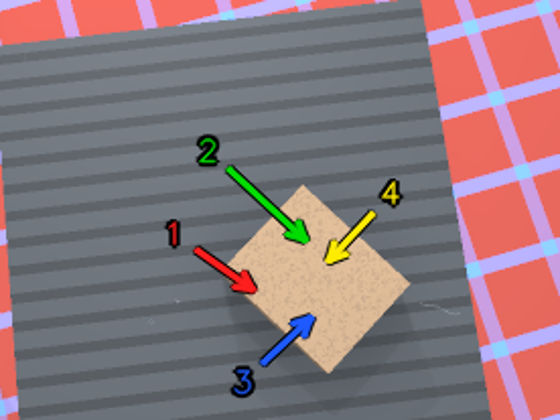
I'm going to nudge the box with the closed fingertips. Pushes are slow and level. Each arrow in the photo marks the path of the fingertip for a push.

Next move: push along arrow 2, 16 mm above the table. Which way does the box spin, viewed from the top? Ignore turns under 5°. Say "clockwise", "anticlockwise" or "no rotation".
clockwise
